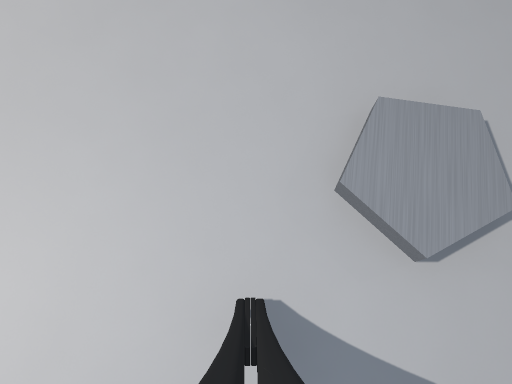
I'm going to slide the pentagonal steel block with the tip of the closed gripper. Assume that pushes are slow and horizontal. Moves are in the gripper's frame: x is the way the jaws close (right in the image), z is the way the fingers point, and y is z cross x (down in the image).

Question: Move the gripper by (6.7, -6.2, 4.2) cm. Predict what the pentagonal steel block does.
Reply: It slides, and turns clockwise by about 35° (seen from above).

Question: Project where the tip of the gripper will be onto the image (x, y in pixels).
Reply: (392, 134)

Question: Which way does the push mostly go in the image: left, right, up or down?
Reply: up

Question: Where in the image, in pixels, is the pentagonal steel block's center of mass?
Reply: (422, 172)

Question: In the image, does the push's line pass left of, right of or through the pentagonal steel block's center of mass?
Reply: Left of it
